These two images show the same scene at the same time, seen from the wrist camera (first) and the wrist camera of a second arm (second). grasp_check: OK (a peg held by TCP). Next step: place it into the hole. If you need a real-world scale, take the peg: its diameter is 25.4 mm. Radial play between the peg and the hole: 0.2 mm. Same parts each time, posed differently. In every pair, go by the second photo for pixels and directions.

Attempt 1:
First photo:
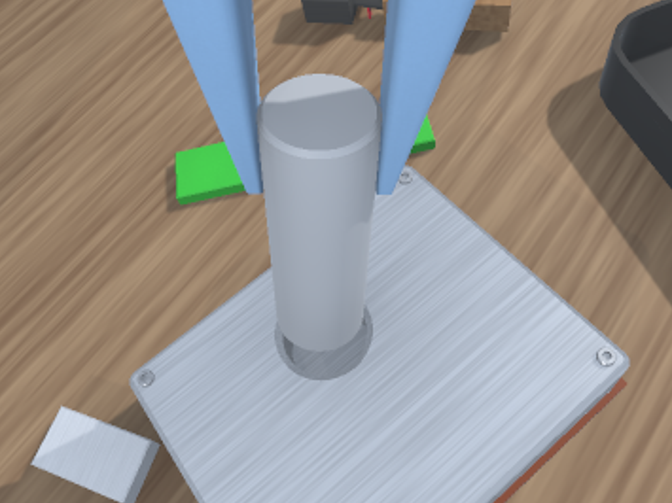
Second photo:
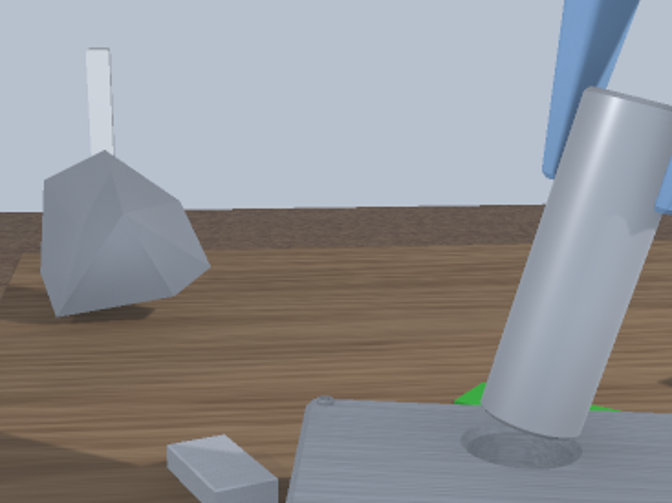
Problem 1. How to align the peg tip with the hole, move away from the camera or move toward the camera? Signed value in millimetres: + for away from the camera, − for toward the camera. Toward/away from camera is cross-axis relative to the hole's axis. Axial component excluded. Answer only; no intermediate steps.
-3
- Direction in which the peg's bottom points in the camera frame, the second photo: [-0.24, 0.91, 0.33]
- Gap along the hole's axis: 6 mm

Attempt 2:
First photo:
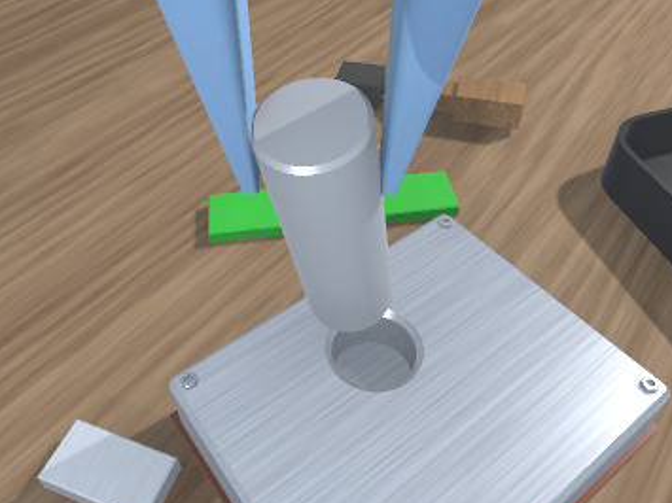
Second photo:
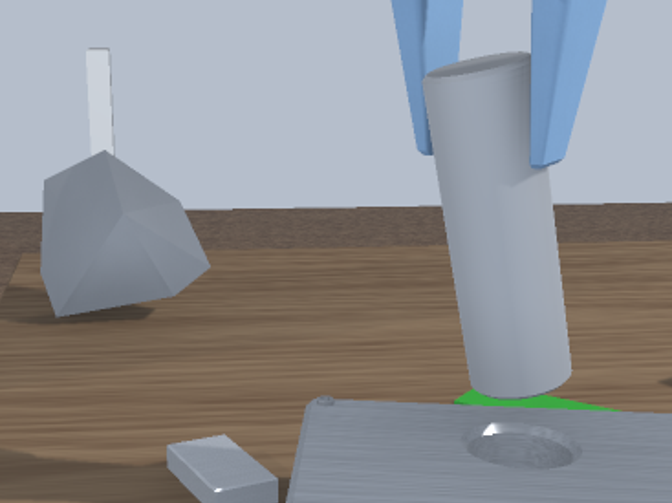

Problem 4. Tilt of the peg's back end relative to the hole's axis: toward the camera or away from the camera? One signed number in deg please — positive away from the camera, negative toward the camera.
-7

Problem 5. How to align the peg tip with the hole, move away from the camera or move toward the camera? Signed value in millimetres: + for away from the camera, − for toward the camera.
-12
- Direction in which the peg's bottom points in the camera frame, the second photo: [0.22, 0.89, 0.39]
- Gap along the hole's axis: 13 mm

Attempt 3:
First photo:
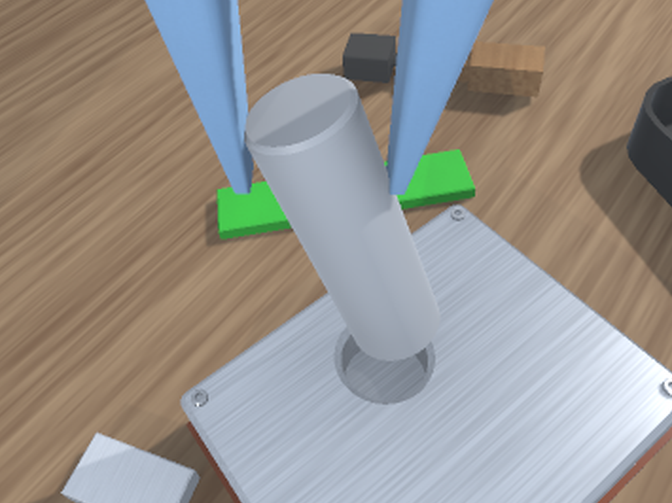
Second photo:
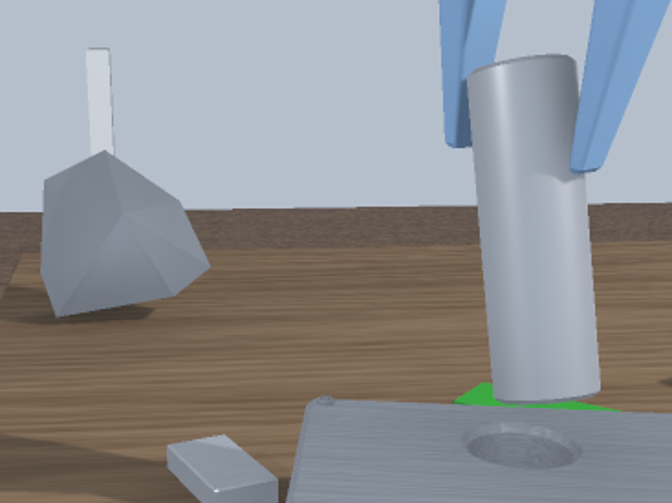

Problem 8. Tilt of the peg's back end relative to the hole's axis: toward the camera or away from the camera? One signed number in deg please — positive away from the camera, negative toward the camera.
11
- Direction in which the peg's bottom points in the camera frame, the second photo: [0.11, 0.99, 0.11]
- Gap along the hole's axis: 13 mm

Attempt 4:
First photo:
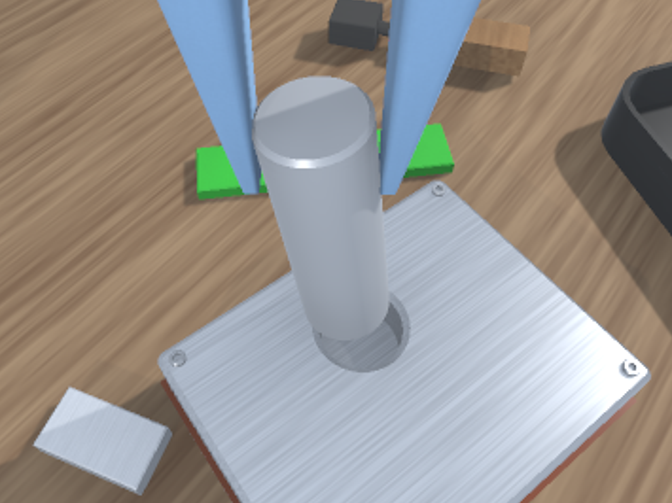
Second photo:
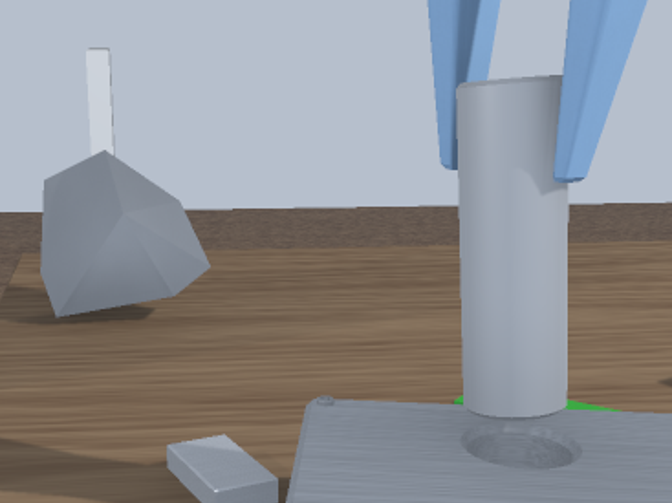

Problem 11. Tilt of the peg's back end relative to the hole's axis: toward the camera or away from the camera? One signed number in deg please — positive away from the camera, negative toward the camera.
3

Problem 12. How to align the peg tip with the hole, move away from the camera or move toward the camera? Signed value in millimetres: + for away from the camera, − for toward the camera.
-5
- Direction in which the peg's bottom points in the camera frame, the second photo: [0.07, 0.96, 0.26]
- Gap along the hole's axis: 8 mm

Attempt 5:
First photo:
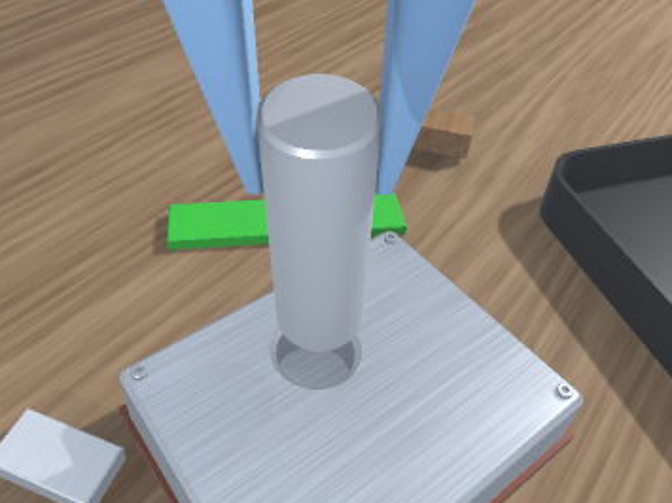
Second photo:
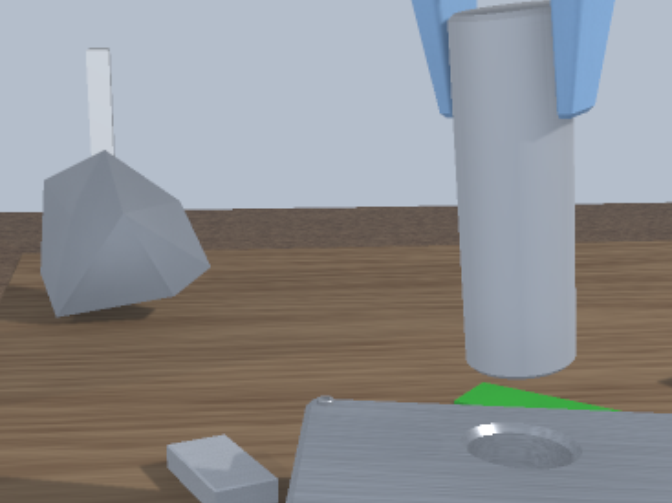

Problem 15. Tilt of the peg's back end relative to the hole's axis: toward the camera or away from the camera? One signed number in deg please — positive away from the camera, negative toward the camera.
-6

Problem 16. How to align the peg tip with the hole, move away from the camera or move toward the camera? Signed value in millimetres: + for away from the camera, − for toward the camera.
4
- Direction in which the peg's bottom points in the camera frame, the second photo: [0.13, 0.91, 0.40]
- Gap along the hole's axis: 23 mm
